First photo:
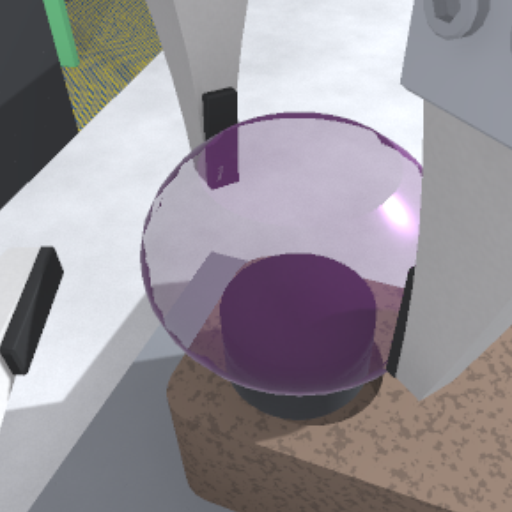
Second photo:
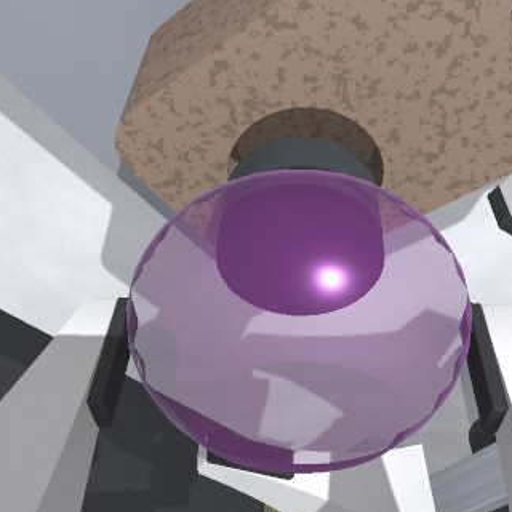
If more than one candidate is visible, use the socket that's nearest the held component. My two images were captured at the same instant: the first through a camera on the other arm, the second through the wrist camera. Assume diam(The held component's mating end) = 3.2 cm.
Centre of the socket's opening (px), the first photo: [312, 363]
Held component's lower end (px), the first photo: [297, 361]
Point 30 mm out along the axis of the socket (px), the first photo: [316, 269]
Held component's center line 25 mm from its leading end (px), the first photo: [298, 282]
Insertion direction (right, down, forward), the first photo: [0.00, 0.74, 0.67]
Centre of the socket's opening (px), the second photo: [305, 177]
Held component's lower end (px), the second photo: [301, 199]
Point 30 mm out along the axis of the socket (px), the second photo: [304, 283]
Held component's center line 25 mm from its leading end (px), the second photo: [299, 287]
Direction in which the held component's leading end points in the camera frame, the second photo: [0.01, -0.76, 0.65]
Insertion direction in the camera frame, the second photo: [0.01, -0.76, 0.65]
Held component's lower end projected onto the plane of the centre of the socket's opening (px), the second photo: [301, 191]
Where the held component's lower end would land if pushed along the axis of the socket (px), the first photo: [297, 368]

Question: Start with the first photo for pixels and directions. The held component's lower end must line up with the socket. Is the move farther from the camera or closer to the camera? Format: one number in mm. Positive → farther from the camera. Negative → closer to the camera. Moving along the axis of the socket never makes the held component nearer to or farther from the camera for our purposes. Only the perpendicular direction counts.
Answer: 1.6

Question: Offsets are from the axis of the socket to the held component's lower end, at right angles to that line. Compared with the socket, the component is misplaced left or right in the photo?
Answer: Left

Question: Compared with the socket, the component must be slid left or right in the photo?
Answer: Right

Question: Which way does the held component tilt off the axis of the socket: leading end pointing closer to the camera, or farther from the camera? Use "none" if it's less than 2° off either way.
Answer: none

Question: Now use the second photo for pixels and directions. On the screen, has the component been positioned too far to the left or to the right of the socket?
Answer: It has been positioned too far to the left.

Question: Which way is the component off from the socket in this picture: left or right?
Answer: left
